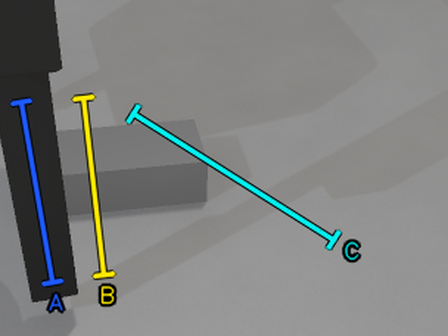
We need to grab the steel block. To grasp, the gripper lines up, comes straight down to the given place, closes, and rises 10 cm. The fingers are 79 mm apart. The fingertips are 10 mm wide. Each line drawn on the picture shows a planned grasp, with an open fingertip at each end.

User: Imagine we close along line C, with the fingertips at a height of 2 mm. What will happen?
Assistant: It slips out as the fingers close.
